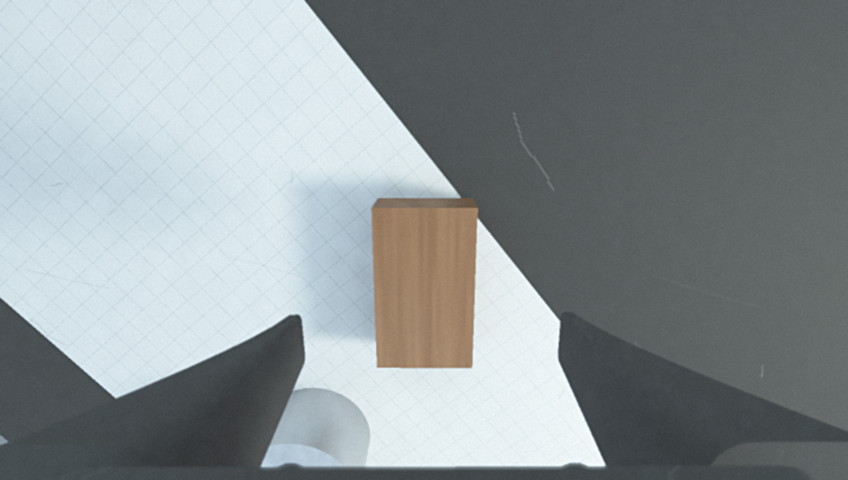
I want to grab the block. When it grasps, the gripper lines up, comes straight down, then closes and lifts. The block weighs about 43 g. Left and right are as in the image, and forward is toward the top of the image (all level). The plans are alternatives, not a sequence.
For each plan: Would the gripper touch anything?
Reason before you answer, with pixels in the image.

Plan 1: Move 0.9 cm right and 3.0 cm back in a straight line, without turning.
Path of the gripper's tip: (430, 337) to (459, 424)
Height above the table: 8.1 cm to 8.1 cm
Nothing is in the way.
Answer: No.

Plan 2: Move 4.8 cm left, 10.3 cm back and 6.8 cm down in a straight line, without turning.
Path of the gripper's tip: (430, 337) to (335, 455)
Height above the table: 8.1 cm to 1.3 cm
After 8.4 cm, a finger hits the solid steel cylinder at (271, 446).
Answer: Yes.

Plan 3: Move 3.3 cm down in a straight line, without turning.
Path of the gripper's tip: (430, 337) to (430, 292)
Height above the table: 8.1 cm to 4.7 cm
Nothing is in the way.
Answer: No.
